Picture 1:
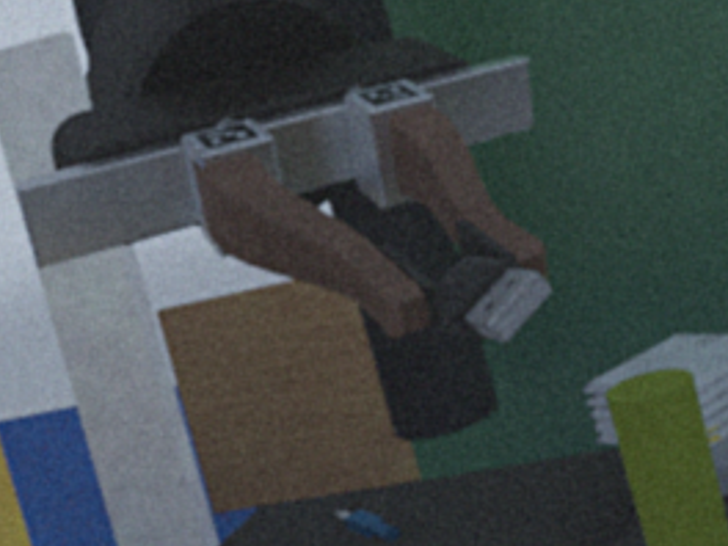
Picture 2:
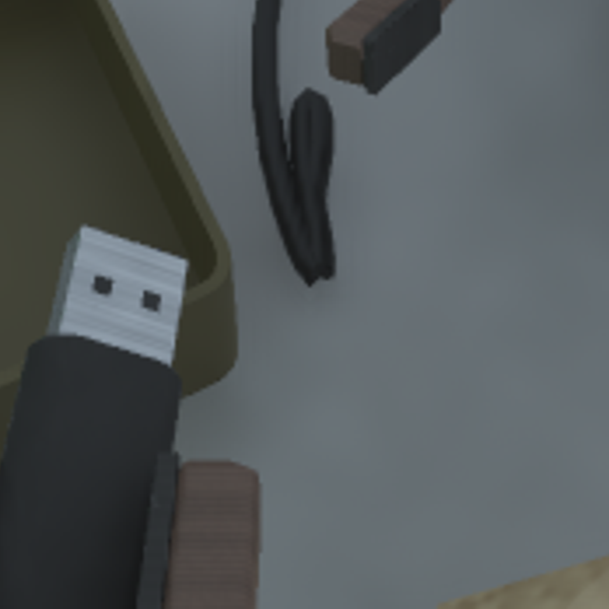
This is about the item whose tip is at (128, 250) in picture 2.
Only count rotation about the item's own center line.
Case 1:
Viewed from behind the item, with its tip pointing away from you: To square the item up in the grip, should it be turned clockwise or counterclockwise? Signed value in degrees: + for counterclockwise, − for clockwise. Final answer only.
28.7
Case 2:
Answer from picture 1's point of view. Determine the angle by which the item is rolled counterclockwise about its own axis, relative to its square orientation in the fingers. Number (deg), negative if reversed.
28.7
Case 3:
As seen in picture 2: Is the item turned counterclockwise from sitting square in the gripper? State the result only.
No
